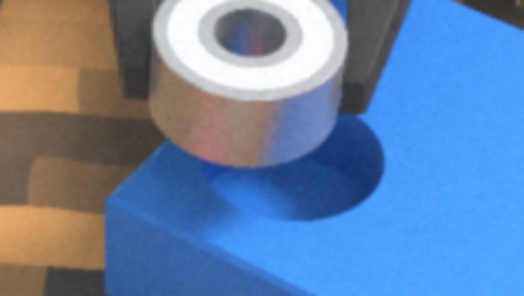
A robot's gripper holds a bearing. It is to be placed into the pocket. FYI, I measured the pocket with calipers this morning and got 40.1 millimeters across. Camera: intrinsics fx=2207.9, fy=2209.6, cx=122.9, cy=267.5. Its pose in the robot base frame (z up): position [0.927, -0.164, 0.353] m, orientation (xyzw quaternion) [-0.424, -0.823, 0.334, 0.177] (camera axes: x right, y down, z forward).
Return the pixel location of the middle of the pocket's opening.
(292, 156)
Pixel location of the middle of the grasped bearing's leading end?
(243, 100)
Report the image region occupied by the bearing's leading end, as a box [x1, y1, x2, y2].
[148, 37, 337, 167]
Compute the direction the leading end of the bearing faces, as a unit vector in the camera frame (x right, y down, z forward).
[-0.03, 0.68, 0.73]
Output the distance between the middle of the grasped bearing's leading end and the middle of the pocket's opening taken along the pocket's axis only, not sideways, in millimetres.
19
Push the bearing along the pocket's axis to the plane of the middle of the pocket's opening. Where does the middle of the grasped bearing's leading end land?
(239, 167)
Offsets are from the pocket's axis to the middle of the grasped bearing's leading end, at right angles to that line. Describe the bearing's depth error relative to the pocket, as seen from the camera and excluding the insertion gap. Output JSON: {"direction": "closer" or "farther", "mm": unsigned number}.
{"direction": "closer", "mm": 5}
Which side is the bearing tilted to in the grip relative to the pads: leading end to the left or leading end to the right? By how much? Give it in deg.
3 degrees left
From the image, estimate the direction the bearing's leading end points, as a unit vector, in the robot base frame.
[-0.01, -0.04, -1.00]
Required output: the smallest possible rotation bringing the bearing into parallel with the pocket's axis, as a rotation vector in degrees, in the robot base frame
[2, 0, 0]
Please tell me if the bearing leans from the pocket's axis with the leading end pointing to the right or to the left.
Left
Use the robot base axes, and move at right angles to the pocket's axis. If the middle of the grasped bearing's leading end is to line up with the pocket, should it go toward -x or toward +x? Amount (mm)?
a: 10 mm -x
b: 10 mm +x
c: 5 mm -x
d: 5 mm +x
a
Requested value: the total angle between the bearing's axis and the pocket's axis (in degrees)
2
